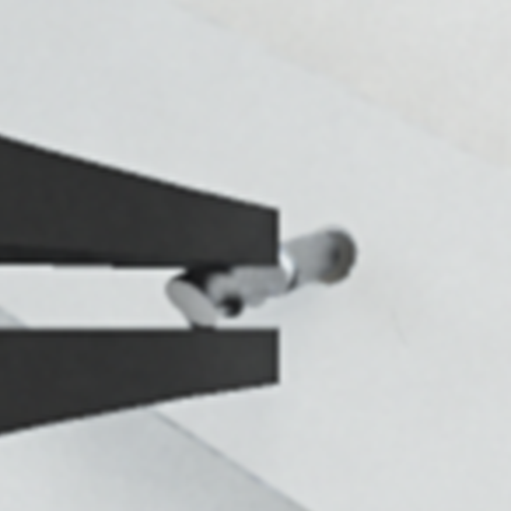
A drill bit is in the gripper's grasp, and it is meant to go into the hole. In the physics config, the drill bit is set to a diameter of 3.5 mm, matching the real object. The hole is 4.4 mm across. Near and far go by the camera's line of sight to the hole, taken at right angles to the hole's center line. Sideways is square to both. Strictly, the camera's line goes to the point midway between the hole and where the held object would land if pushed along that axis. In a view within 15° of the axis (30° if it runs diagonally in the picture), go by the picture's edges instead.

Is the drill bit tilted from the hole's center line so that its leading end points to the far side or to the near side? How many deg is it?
26° to the far side
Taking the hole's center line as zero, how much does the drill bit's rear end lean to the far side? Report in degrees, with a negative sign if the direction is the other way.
-26
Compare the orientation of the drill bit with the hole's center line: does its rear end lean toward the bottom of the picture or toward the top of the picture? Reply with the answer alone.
Down
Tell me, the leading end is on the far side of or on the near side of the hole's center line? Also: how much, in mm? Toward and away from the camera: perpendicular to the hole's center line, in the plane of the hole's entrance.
0.3 mm to the near side
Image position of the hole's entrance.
(328, 256)
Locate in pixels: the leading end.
(316, 254)
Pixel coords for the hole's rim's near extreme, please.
(351, 265)
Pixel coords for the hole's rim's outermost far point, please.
(306, 247)
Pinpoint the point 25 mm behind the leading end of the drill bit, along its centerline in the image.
(268, 273)
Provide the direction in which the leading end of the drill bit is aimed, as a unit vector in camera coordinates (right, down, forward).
[0.20, -0.08, 0.98]
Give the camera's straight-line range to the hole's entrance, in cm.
16.8 cm
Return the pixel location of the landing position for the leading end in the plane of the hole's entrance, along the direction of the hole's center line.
(330, 260)
